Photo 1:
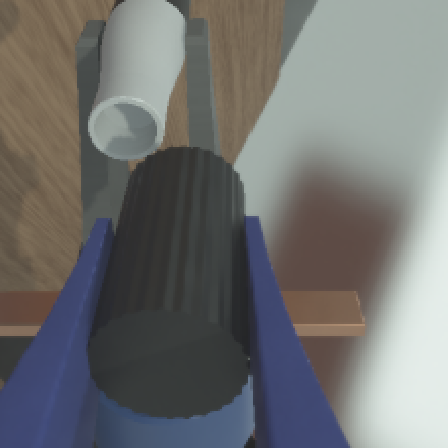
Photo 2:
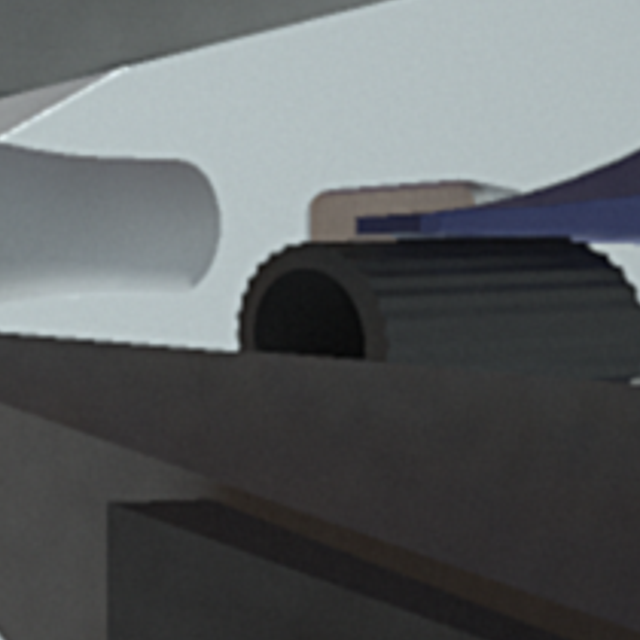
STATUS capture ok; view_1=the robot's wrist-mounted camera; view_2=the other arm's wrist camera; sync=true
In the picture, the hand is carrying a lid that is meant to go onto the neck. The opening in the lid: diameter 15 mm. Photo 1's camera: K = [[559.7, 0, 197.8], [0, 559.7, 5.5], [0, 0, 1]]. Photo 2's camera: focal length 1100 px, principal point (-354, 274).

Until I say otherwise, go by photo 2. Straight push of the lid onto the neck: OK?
No. Swing the lid's rear end 2° toward the bottom of the picture, pivoting on its leading end. Shift the lid 11.6 mm toward the top of the picture and 5.2 mm away from the viewer. Then guide it straight on.
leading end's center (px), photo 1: (186, 193)
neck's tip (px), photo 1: (125, 129)
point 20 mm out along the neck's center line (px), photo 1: (108, 206)
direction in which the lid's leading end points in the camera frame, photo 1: [0.06, -0.39, 0.92]
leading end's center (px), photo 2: (305, 339)
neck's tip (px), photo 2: (175, 227)
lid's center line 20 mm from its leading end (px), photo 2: (468, 331)
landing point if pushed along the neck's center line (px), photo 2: (208, 339)
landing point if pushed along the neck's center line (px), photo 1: (188, 151)
